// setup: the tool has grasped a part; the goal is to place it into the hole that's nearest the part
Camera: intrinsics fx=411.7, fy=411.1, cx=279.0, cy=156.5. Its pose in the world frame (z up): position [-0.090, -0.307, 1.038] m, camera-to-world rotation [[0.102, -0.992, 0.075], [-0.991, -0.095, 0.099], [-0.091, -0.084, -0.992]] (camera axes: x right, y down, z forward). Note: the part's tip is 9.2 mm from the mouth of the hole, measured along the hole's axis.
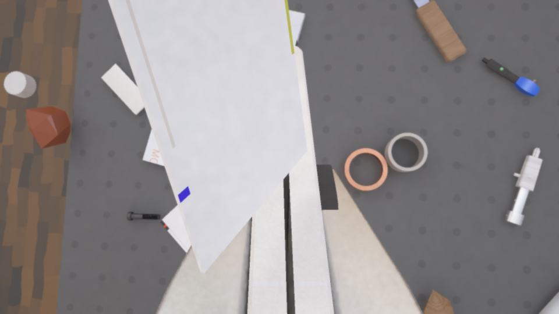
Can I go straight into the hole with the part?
Not yet. Swing the part's rear end 9° to the right and 11° nearer to the camera, pivoting on its tip. Roll it 28° anticlockwise, as seen from its rear end. Shift the part 6.6 mm to the right and 1.7 mm nearer to the camera. Then push it straight in.

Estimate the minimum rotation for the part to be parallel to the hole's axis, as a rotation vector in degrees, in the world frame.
[7, -9, -7]

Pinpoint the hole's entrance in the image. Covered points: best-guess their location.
[288, 228]

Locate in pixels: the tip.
[263, 201]

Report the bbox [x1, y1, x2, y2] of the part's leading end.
[204, 153, 305, 269]

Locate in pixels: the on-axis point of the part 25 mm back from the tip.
[245, 115]

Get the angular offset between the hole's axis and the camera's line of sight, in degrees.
40

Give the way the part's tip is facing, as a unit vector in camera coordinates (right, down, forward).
[0.15, 0.86, 0.50]

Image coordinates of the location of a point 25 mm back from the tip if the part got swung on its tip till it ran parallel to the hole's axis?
[261, 124]
